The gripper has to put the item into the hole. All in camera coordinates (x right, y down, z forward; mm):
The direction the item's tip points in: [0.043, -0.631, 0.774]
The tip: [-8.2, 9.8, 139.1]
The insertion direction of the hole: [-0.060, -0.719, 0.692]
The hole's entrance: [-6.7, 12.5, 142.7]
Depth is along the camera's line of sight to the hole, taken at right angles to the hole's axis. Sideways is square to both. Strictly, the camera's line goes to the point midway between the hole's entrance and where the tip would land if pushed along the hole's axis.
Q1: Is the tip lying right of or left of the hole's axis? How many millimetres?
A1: 1.6 mm left
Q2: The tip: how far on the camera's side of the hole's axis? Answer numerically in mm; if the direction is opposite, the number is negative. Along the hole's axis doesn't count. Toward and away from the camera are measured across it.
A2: +4.4
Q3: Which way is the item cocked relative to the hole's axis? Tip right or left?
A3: Right
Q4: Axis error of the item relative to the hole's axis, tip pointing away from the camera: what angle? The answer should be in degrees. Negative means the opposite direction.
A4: +7
